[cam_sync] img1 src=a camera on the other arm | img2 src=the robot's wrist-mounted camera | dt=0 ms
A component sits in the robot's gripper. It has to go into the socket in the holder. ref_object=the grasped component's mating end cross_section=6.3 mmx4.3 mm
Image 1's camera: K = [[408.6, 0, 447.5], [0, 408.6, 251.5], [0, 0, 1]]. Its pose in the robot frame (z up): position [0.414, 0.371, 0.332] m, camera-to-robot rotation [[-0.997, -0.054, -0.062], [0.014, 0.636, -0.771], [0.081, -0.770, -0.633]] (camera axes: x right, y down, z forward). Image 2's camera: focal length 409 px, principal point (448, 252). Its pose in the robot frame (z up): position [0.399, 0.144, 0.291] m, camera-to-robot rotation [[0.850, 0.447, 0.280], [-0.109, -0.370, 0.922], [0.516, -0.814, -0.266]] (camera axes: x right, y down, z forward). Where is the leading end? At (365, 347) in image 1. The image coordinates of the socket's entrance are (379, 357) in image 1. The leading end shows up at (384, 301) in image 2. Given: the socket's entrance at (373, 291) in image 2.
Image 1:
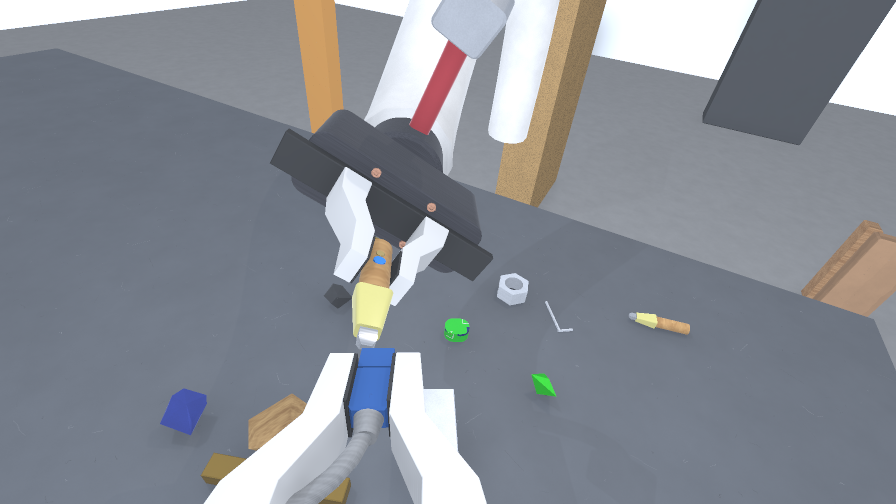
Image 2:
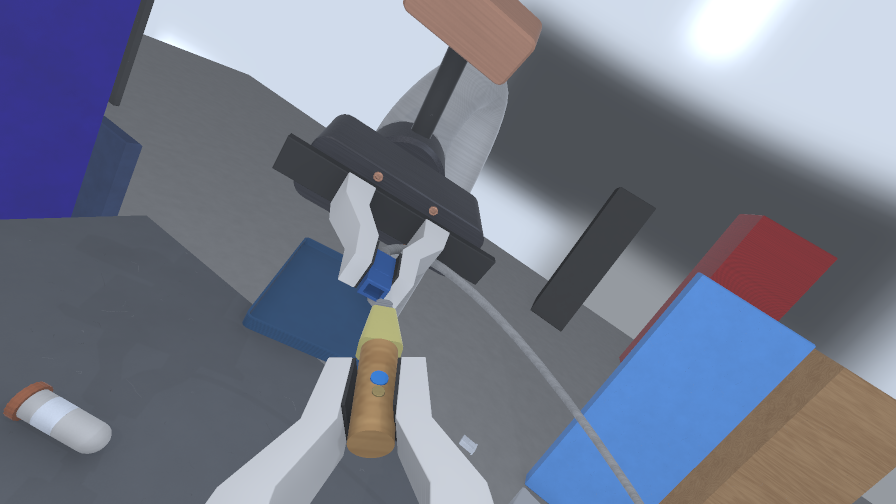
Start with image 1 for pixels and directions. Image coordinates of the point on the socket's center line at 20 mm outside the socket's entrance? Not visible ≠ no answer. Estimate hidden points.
(385, 318)

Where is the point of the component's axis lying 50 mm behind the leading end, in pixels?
(377, 263)

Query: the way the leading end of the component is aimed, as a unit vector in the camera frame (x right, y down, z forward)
[0.07, 0.53, -0.84]

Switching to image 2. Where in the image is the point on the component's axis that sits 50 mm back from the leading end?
(374, 407)

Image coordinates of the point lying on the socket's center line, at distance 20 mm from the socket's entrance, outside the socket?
(365, 325)

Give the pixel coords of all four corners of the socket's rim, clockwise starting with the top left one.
(368, 283), (384, 291), (378, 299), (362, 291)

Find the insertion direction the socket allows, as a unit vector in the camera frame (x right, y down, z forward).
[-0.01, -0.52, 0.85]

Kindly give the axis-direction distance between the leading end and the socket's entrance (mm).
4 mm

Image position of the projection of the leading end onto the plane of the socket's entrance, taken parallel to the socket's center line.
(385, 296)

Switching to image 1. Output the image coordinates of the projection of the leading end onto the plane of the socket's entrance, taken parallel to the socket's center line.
(363, 355)

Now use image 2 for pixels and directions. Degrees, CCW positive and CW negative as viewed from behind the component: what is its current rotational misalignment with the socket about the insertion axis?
18.8°

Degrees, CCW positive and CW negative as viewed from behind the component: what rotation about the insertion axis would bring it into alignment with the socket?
-18.8°

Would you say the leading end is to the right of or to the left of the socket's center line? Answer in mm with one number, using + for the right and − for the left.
5

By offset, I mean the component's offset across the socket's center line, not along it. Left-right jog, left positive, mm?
5 mm

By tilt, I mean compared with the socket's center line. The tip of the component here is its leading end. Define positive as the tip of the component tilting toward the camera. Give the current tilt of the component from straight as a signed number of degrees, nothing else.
-2.6

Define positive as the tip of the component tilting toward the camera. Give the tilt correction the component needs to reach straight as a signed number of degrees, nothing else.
2.6

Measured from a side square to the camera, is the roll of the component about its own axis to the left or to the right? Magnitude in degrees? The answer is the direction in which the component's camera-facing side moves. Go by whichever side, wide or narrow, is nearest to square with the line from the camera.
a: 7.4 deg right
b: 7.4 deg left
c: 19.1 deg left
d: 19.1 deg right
a

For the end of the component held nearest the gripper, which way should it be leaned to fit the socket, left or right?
left

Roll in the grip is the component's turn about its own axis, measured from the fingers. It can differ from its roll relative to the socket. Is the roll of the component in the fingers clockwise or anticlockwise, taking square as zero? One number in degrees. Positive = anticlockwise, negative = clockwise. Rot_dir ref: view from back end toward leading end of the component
-15.1

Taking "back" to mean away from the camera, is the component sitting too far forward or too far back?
too far back

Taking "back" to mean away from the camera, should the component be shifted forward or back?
forward
